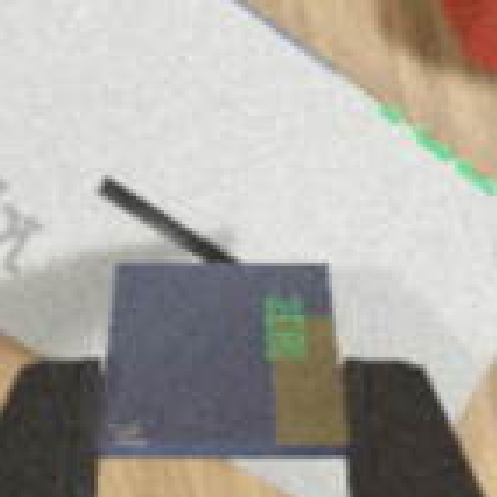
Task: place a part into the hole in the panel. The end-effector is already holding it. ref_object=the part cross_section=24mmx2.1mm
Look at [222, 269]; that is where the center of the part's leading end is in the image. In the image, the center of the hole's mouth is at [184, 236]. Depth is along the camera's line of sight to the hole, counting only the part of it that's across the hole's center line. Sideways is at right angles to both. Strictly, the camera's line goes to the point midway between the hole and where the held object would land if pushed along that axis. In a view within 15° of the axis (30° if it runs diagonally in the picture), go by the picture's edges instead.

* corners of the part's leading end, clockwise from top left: [116, 262], [328, 262], [327, 277], [117, 277]
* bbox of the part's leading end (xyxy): [116, 262, 328, 277]
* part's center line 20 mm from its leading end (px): [222, 375]
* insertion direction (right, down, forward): [-0.34, -0.21, 0.92]
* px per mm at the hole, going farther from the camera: 7.9
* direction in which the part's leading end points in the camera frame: [0.00, -0.54, 0.84]
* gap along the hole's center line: 7.9 mm
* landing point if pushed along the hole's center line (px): [199, 256]
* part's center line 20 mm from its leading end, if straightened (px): [289, 310]
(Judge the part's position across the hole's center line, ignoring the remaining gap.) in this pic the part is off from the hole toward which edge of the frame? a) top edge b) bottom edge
b
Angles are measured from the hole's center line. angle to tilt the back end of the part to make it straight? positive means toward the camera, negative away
-5°
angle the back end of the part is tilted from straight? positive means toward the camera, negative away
+5°
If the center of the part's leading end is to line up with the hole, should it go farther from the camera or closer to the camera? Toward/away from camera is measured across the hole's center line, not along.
closer
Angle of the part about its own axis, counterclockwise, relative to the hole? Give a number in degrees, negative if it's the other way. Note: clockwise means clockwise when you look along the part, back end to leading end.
38
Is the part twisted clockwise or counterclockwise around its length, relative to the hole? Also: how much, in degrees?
38° counterclockwise
